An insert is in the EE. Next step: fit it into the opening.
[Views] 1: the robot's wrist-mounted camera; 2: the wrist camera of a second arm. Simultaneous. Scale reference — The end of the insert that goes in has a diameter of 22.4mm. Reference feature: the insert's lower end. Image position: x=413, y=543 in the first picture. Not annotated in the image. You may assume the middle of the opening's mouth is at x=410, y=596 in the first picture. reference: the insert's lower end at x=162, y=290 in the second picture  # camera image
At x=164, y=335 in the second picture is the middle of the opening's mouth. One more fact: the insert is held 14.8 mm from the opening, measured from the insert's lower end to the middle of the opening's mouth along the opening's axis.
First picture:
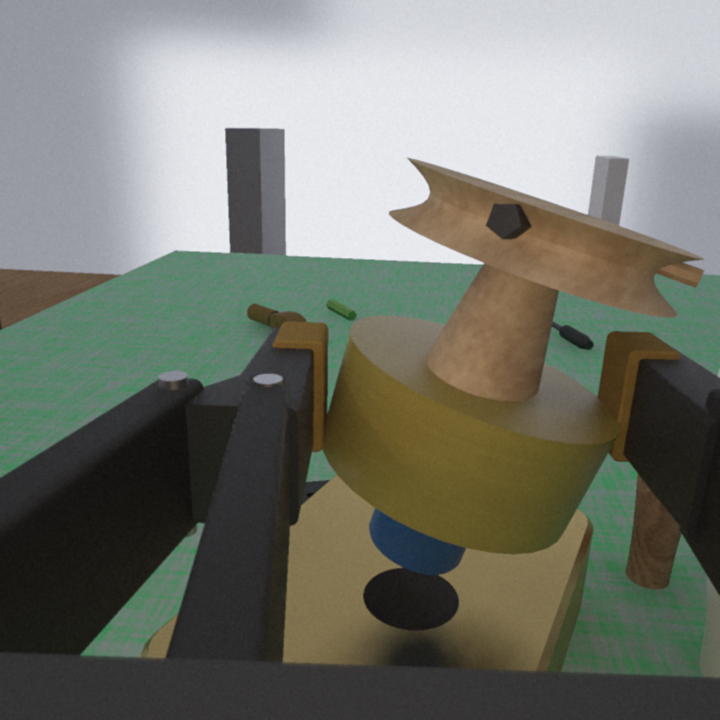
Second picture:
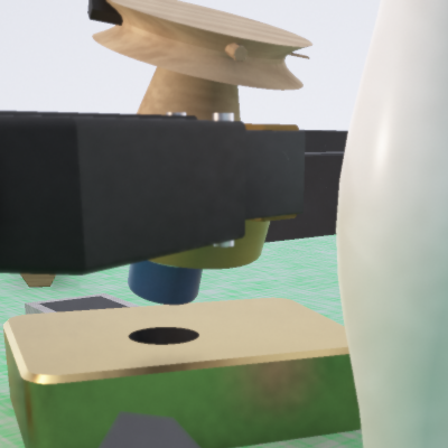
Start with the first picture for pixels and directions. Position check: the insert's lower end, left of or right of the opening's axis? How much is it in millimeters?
0 mm
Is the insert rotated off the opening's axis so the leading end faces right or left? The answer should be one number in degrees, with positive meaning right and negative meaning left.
-16
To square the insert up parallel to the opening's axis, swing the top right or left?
Left
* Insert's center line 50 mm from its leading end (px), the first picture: x=493, y=346
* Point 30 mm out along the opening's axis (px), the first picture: x=417, y=485
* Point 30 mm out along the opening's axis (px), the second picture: x=161, y=241
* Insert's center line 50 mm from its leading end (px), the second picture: x=188, y=130
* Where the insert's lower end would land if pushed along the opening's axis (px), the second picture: x=164, y=335
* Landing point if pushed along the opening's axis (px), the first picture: x=410, y=596
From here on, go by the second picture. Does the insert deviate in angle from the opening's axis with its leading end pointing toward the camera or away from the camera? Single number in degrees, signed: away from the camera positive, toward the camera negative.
12
